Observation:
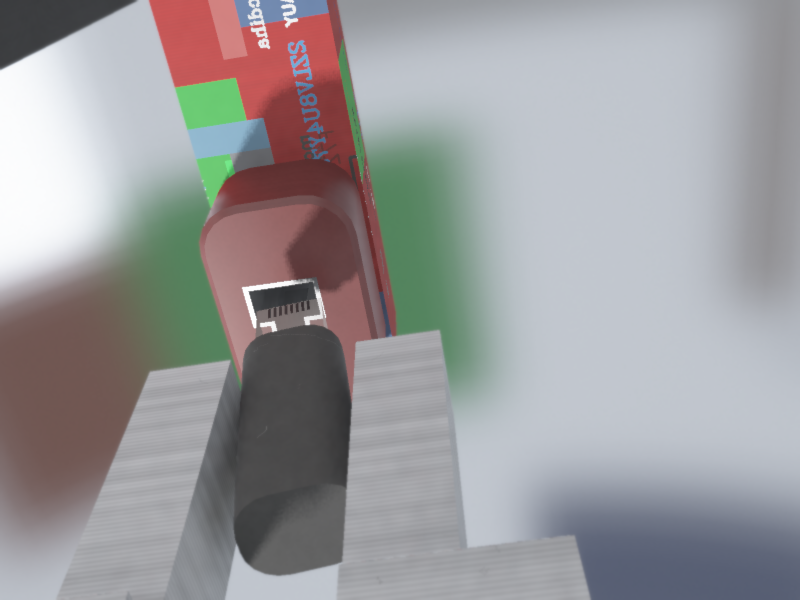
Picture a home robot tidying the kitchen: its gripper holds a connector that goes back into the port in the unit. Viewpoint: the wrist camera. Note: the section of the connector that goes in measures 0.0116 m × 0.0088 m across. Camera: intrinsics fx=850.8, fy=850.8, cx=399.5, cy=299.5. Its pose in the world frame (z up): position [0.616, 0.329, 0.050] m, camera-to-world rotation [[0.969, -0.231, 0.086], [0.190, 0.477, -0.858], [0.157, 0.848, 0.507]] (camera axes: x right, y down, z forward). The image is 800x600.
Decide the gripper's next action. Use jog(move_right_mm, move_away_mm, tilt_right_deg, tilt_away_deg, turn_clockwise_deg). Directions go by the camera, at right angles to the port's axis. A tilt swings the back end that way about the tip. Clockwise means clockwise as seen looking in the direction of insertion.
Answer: jog(-2.0, 1.1, -6, 7, 0)

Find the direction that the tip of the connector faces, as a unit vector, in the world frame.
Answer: [0.05, -1.00, 0.07]

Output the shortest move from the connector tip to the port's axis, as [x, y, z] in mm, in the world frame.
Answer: [-2.2, -0.4, 0.2]

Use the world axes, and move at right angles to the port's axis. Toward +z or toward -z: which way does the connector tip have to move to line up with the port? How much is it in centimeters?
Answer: 0.02 cm +z
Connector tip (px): (292, 320)
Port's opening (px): (284, 302)
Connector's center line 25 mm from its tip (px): (296, 393)
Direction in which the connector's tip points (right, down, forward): [-0.13, -0.43, 0.89]
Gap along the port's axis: 0.70 cm
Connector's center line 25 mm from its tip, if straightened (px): (277, 405)
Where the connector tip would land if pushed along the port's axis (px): (296, 300)
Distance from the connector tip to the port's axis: 0.23 cm
